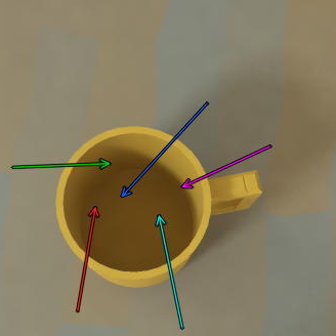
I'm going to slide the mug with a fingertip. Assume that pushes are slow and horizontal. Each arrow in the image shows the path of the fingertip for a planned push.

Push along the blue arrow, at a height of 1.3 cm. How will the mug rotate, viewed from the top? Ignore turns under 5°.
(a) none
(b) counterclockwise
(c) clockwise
b
